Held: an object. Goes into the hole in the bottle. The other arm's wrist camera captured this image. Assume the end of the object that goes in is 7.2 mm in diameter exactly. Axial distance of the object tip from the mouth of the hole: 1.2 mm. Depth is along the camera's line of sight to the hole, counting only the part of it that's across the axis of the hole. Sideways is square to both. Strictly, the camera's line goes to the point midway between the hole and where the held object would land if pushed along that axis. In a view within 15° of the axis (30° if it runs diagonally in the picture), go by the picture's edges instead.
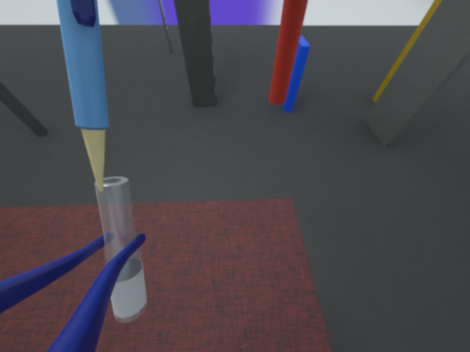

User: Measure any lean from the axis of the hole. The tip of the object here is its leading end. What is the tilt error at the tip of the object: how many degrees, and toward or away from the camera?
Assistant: 7° away from the camera

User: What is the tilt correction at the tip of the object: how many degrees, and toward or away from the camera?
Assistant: 7° toward the camera

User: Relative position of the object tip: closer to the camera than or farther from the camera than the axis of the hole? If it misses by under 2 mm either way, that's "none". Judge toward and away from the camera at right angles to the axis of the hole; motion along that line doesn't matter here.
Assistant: closer

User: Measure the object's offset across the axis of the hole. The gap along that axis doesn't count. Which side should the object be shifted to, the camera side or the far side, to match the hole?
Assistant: The far side, 16 mm.

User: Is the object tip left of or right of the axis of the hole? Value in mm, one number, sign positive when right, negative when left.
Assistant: -5

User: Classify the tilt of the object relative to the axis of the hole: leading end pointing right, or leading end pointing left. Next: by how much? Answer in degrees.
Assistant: 2° left

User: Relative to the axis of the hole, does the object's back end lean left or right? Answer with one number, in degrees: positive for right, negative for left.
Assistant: 2

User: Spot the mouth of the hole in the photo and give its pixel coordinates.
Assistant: [112, 180]

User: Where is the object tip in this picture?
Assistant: [100, 190]

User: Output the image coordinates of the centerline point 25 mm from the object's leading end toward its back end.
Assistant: [93, 128]

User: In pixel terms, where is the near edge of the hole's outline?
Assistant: [112, 183]

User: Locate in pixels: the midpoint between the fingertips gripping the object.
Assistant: [85, 29]

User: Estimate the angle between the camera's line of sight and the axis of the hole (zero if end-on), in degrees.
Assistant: 73

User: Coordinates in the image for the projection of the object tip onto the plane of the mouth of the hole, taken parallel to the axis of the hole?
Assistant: [101, 193]
